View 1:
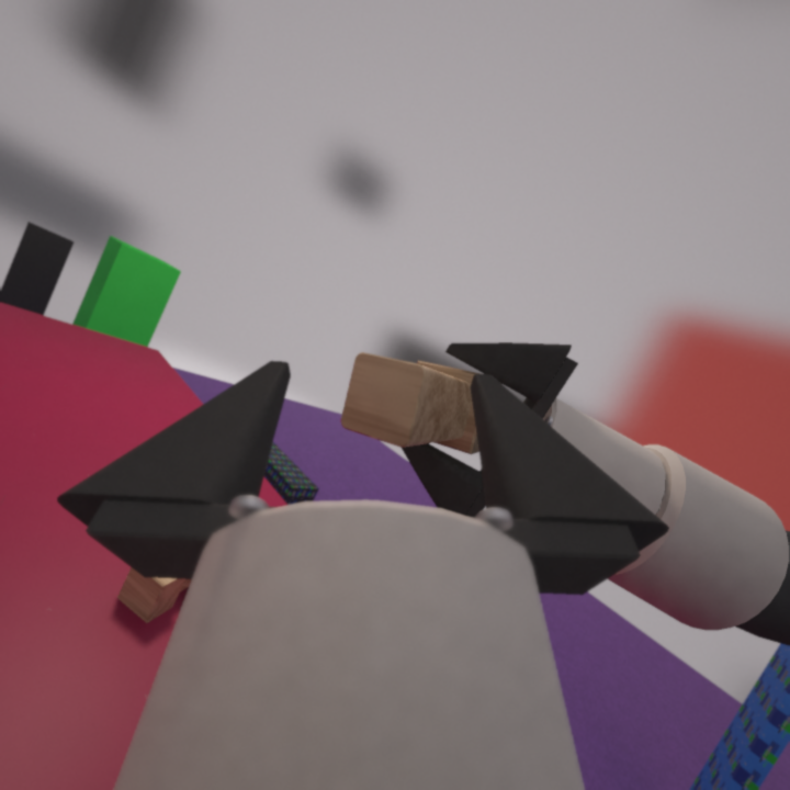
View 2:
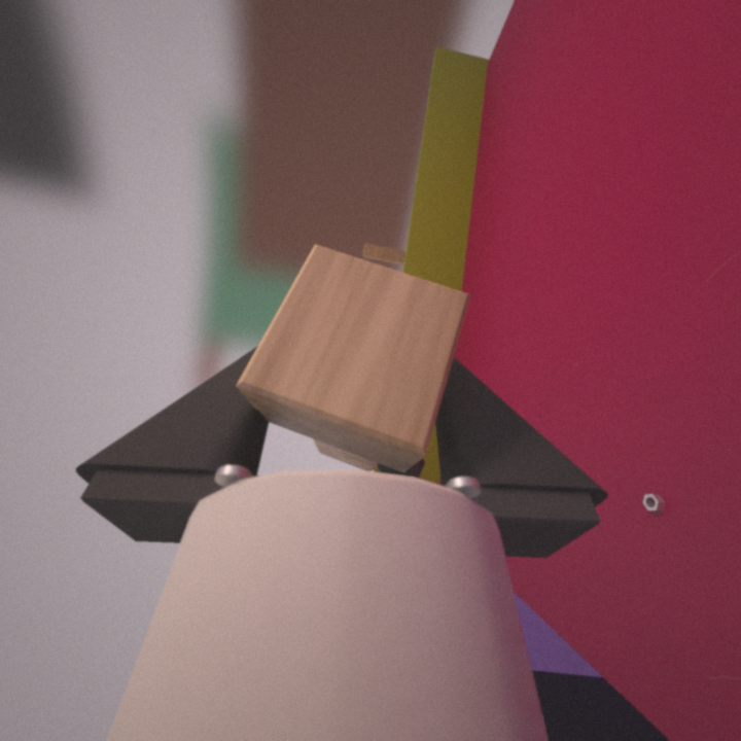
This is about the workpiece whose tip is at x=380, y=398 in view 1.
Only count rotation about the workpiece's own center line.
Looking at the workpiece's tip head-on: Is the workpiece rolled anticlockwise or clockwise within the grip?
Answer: Anticlockwise

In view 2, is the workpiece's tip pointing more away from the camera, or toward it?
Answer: Away

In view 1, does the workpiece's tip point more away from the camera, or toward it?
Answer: Toward
